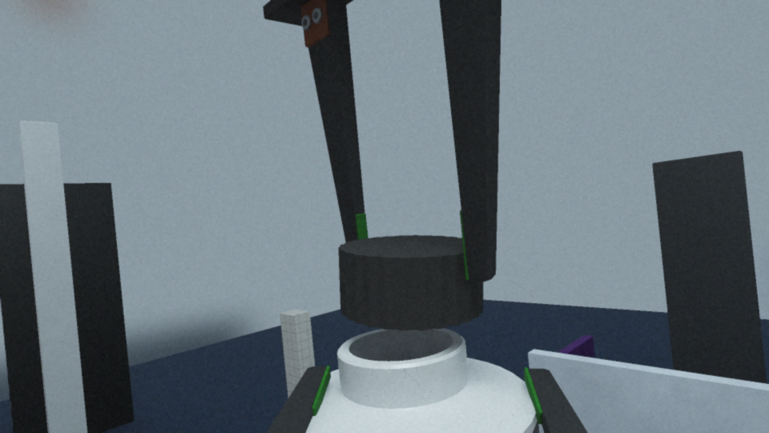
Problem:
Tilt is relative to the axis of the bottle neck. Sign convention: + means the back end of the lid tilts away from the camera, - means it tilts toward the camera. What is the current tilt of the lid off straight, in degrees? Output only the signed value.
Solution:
-4
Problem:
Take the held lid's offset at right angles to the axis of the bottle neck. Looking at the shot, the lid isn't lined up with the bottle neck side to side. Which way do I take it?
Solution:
Left
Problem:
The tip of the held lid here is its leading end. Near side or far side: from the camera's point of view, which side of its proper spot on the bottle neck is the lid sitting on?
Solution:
Far side
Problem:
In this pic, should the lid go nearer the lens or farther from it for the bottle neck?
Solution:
Nearer
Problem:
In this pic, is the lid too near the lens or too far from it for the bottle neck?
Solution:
Too far
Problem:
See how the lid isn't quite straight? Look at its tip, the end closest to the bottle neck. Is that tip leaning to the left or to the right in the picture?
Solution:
Left
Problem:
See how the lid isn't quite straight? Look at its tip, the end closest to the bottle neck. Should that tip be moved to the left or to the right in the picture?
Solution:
Right
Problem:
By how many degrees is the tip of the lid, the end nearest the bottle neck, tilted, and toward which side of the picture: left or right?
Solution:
4° to the left
